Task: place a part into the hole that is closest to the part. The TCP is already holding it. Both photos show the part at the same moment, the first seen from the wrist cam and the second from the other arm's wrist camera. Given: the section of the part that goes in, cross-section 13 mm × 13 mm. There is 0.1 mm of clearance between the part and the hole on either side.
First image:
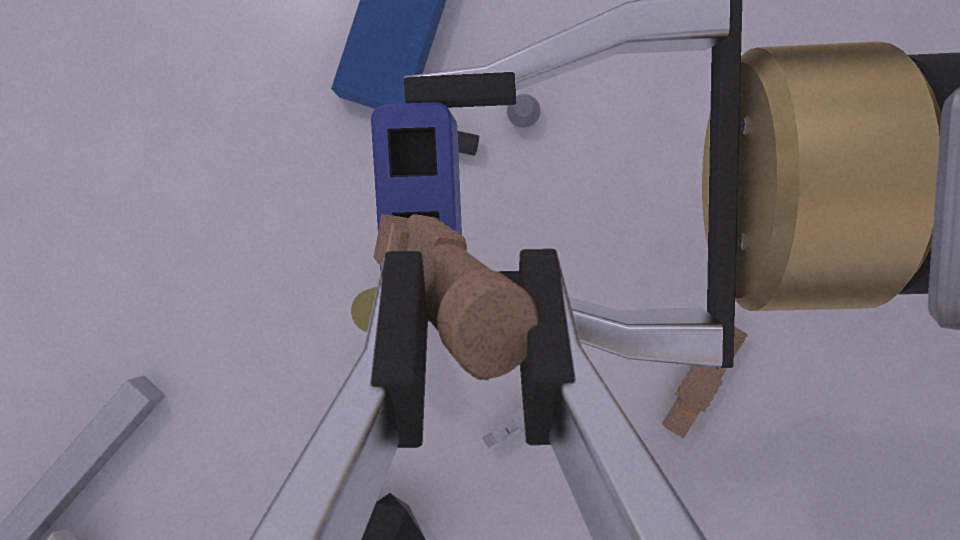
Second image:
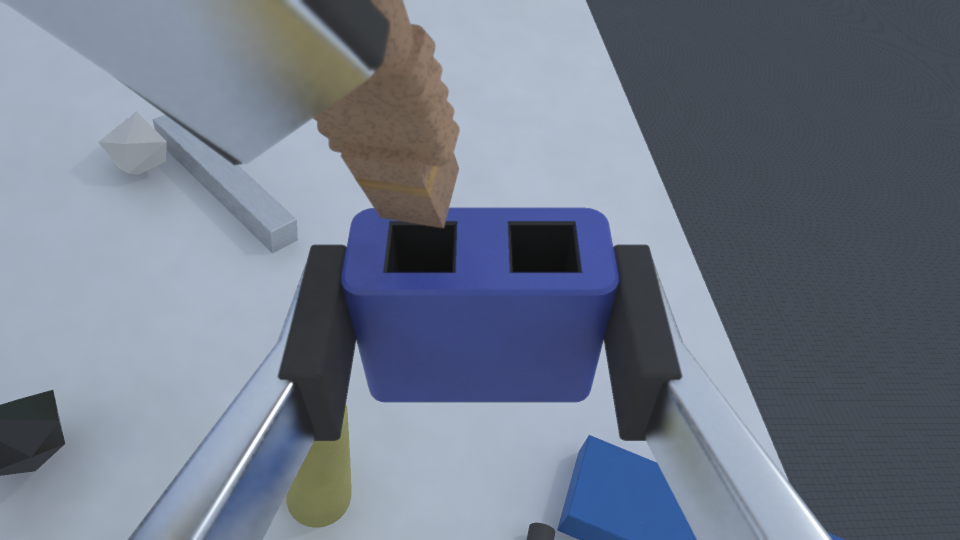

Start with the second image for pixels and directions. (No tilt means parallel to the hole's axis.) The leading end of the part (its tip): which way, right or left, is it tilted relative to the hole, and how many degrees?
Right, 10°

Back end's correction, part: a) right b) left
a

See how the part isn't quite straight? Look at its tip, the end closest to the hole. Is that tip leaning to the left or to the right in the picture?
Right

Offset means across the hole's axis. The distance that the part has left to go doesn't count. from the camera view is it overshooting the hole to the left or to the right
to the right

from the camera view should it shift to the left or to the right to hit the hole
to the left

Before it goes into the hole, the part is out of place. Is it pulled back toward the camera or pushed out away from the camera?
Pushed out

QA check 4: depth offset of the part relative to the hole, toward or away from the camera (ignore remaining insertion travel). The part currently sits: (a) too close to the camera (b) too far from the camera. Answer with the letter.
b

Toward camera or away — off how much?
4 mm away from the camera.

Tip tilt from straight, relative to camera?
19° away from the camera.

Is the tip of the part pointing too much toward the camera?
No

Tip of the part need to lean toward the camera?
Yes

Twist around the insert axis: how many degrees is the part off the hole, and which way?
14°, clockwise

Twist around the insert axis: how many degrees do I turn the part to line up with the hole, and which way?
14°, counterclockwise

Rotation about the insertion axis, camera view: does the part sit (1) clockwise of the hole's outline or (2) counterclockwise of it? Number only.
1

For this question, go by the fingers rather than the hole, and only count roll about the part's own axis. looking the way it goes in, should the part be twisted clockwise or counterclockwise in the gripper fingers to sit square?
counterclockwise
